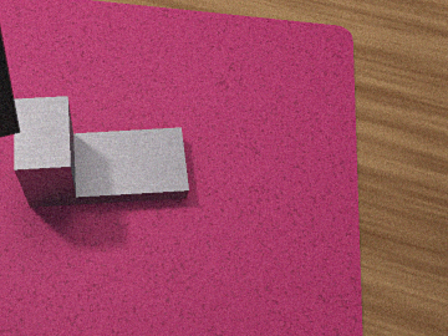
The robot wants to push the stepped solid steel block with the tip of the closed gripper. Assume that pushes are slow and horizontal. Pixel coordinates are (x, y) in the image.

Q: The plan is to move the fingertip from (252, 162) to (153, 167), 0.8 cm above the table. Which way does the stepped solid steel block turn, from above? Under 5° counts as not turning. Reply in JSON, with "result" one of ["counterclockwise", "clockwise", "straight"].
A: {"result": "straight"}
